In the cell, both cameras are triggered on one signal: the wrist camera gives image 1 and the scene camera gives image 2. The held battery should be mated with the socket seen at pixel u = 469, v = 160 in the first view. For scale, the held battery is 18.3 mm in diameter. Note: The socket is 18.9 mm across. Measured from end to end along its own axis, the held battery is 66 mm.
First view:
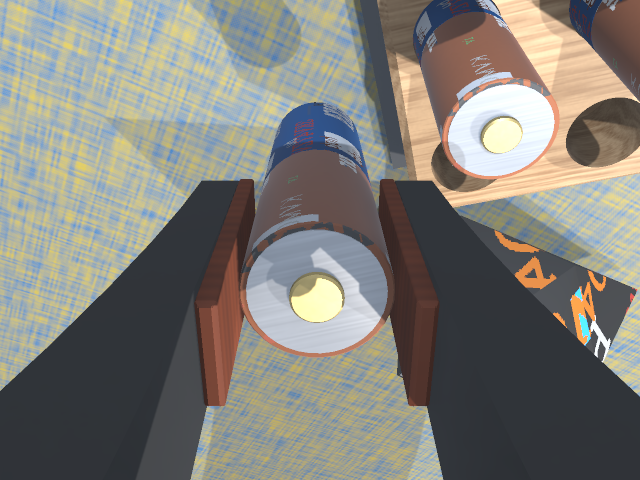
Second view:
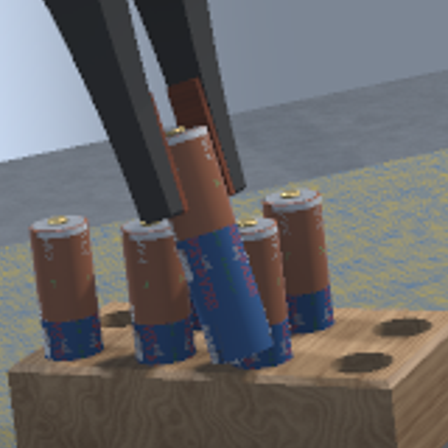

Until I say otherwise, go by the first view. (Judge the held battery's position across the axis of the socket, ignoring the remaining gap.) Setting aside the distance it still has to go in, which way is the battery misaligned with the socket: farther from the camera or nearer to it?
Nearer
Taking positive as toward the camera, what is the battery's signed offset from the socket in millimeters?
+20.3 mm
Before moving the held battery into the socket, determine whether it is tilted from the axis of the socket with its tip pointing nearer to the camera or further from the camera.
Further
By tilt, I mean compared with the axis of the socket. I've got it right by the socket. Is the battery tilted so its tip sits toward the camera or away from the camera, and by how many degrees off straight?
Tip away from the camera, 14.8°
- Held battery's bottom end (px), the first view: (316, 144)
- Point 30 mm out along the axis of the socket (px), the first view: (496, 238)
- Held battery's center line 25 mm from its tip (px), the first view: (316, 181)
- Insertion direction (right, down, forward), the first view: [0.02, -0.64, 0.76]
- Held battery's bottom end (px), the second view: (243, 354)
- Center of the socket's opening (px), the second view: (361, 362)
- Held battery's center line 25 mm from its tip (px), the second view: (217, 269)
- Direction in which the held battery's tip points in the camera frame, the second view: [0.30, 0.95, -0.05]
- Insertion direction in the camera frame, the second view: [0.11, 0.98, 0.14]
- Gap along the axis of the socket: 0.0130 m
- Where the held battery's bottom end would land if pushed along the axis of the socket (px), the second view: (249, 398)
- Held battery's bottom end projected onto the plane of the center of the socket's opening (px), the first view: (317, 115)
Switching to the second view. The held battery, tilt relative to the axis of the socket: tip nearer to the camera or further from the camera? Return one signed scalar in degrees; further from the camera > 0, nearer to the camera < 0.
-10.7
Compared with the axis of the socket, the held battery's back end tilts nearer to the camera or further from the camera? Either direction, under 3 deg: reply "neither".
Further
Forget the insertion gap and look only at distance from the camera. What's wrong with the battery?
Too close to the camera.
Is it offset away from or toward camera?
Toward
